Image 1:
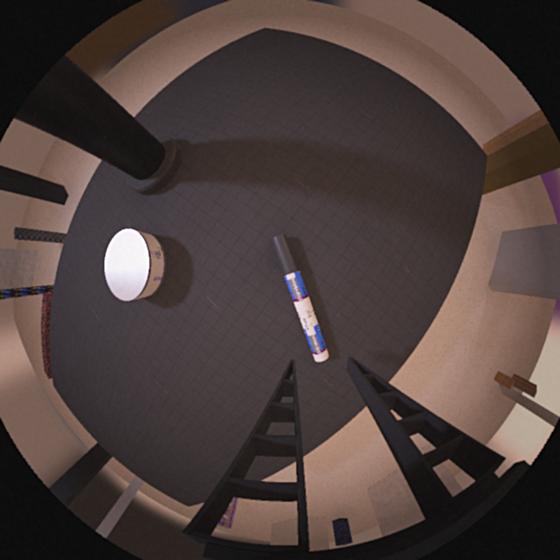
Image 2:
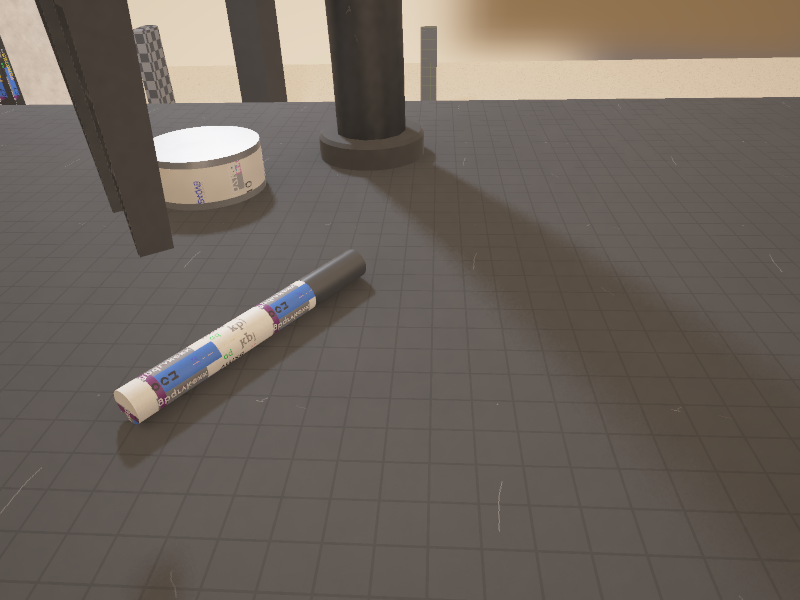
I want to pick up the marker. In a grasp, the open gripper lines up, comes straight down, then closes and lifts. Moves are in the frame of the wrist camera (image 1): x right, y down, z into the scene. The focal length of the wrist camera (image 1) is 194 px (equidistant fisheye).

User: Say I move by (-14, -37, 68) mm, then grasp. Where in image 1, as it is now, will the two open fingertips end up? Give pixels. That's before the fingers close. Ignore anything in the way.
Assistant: (276, 306) and (315, 306)

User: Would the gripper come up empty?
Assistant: No
